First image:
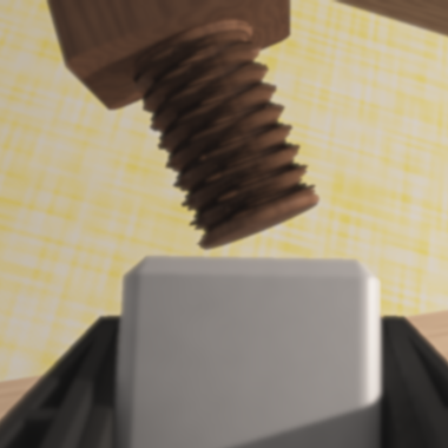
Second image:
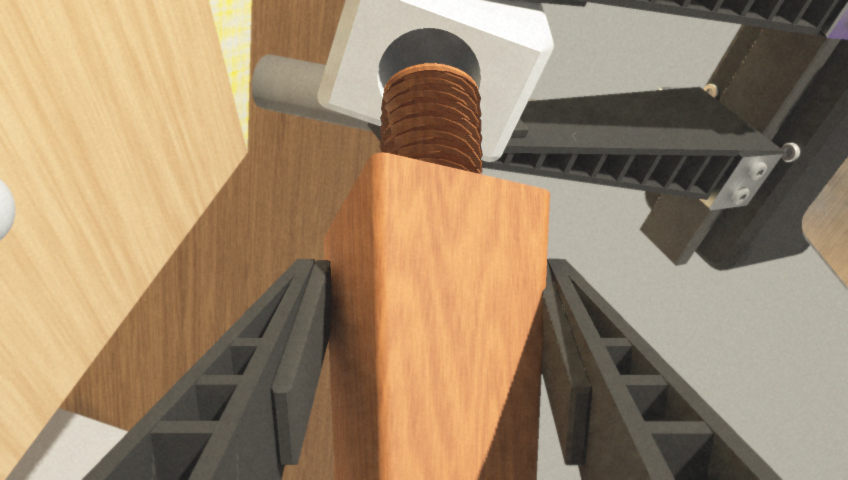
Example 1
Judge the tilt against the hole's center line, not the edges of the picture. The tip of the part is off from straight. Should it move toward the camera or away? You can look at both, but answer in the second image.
away

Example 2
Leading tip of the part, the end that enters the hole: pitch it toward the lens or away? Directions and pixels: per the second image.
Away

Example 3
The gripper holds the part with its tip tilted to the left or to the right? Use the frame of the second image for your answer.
The tip is tilted to the left.
